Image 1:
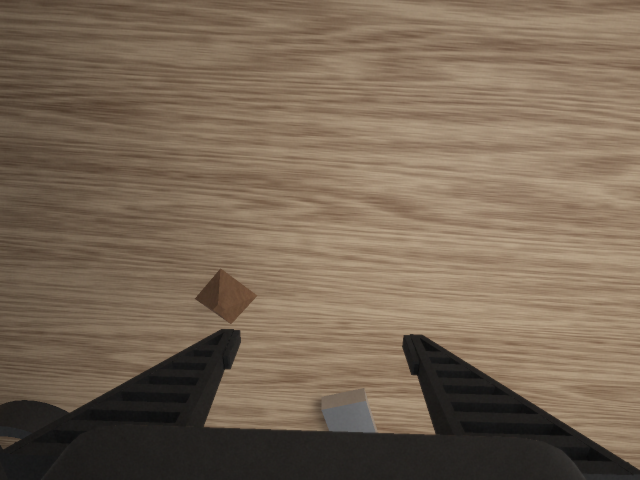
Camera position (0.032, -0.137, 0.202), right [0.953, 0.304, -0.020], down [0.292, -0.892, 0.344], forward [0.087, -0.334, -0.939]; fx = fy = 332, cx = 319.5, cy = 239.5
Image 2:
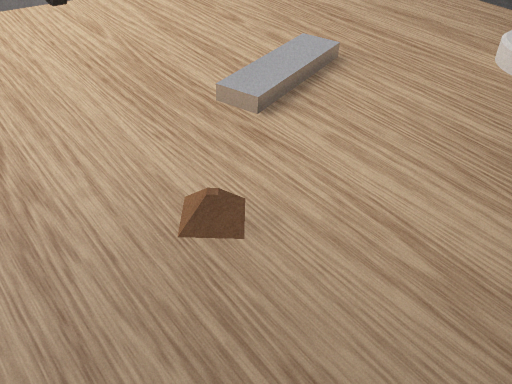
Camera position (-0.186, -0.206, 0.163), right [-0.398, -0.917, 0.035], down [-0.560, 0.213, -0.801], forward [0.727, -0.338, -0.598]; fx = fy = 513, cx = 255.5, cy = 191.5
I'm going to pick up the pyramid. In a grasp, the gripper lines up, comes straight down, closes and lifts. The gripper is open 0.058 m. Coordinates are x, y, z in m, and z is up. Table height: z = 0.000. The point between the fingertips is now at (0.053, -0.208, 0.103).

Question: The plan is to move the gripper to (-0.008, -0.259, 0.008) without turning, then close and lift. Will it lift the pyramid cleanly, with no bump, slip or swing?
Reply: No.

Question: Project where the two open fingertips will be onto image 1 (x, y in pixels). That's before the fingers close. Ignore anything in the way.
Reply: (168, 284) and (256, 286)

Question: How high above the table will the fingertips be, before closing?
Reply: 0.008 m

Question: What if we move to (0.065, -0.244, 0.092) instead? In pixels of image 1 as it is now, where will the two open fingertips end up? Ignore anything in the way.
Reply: (256, 395) and (391, 399)

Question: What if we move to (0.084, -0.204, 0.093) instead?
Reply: (326, 334) and (476, 338)

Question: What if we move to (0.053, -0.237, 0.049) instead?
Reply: (253, 317) and (360, 320)
